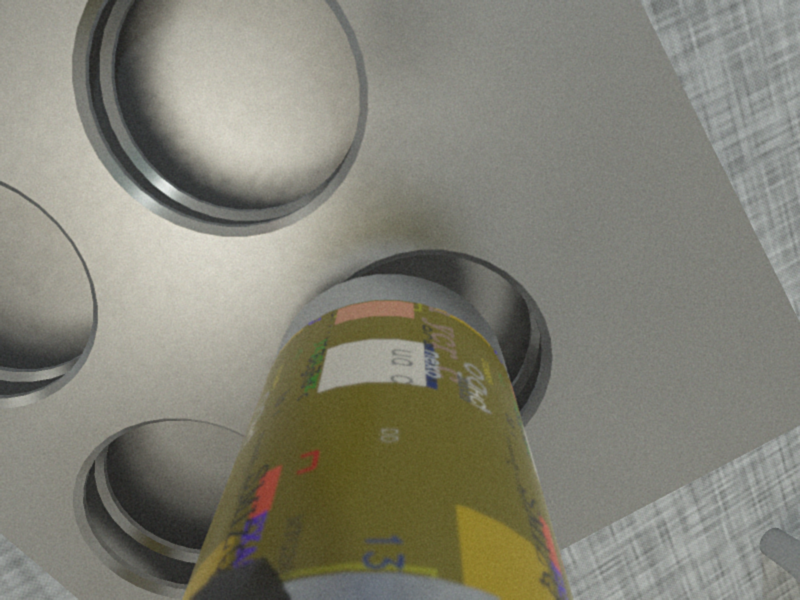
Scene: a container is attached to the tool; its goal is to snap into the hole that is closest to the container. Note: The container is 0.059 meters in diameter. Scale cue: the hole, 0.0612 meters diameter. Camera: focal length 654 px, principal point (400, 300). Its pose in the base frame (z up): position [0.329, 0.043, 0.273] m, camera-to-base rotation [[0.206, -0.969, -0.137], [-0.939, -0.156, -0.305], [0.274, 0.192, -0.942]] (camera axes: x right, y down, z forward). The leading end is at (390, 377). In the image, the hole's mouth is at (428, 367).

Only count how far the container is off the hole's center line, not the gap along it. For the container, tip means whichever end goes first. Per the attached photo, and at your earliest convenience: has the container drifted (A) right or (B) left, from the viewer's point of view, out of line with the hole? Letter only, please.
B

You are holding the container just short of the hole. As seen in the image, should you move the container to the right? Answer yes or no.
Yes

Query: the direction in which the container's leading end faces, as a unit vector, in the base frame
[0.26, -0.22, -0.94]

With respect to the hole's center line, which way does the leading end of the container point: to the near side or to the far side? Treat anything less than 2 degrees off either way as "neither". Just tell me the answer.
neither

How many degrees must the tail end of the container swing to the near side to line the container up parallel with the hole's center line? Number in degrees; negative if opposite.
+1

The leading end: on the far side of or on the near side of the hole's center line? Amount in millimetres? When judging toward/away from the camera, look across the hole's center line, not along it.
far side, 0.6 mm

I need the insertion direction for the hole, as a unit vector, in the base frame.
[0.23, -0.21, -0.95]

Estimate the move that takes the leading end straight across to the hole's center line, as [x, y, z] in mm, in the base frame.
[3.4, -9.3, 2.8]

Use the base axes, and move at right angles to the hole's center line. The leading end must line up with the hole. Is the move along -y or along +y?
-y

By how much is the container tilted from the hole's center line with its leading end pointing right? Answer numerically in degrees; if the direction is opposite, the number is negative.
+2

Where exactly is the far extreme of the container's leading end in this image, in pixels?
(397, 463)

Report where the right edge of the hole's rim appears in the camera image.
(544, 359)

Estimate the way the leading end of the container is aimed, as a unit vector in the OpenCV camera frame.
[0.01, -0.40, 0.92]

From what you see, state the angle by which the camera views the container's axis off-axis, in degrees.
30 degrees

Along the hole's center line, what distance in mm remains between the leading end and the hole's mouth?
2.5 mm

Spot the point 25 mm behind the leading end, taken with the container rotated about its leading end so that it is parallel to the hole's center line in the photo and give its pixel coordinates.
(390, 430)

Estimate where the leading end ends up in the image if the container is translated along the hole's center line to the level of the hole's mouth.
(390, 372)
